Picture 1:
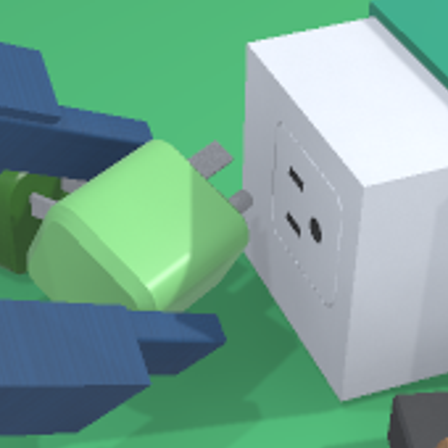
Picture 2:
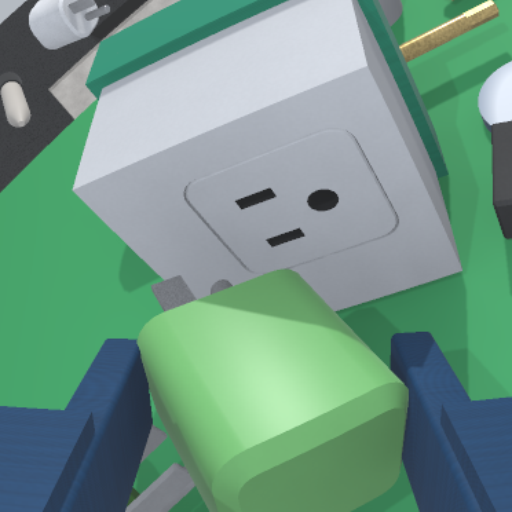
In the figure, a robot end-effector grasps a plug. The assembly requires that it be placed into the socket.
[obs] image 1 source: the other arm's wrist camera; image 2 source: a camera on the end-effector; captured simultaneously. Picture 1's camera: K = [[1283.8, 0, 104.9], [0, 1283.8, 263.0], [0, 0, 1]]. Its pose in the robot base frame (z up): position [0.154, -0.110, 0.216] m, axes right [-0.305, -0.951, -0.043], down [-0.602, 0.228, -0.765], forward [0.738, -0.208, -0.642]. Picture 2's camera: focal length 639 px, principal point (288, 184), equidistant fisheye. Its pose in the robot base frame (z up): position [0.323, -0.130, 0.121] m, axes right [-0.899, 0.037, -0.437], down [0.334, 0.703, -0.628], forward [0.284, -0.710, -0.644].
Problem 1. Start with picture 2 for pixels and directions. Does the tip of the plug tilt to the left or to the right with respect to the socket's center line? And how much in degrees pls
26° left
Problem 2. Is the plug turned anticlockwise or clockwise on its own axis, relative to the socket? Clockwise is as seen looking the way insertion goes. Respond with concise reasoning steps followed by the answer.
Across its tip, its midline runs from (157, 311) to (229, 284)
Matched to the socket, that would run from (164, 322) to (224, 272)
So it's rolled about 26° clockwise
Answer: clockwise
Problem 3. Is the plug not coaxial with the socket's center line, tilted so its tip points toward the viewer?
no
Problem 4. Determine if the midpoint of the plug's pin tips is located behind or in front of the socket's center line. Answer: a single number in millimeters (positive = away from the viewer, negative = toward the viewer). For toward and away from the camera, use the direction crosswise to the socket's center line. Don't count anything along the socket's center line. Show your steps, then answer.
Picture 2: tip at (194, 297), socket at (294, 210)
Picture 1: tip at (229, 180), socket at (304, 214)
Let g be the gap along the axis, d the offset away from picture 2's camera, and s the offset to the right in picture 2
s ≈ -19.8 mm
In picture 2 it looks 16.8 mm out along the axis: 0.73 g + 0.68 d + 0.08 s = 16.8
In picture 1 it looks 15.4 mm out along the axis: 0.93 g + 0.34 d - 0.12 s = 15.4
Solving: g = 6.8 mm, d = 19.8 mm
Answer: 19.8
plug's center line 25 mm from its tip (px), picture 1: (162, 229)
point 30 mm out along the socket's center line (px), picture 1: (177, 245)
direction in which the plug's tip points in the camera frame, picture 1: [0.66, -0.48, 0.57]
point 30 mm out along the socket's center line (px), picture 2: (302, 345)
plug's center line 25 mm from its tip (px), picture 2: (246, 374)
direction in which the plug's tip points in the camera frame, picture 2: [-0.48, -0.42, 0.77]
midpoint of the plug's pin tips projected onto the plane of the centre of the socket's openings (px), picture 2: (195, 270)
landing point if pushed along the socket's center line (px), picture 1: (256, 174)
